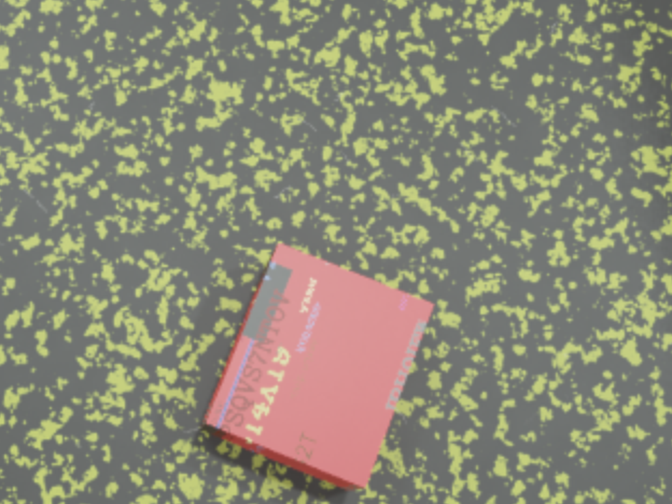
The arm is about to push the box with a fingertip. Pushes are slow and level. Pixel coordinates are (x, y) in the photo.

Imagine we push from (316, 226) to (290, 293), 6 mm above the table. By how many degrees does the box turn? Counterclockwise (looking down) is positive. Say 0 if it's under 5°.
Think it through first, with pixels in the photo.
In the photo, it goes mostly down.
The center of mass is at (314, 368). Projected to the push's height, it's at (310, 371).
The push's line passes left of the center of mass.
Pushing down, left of the center of mass, turns it counterclockwise.
Answer: 10
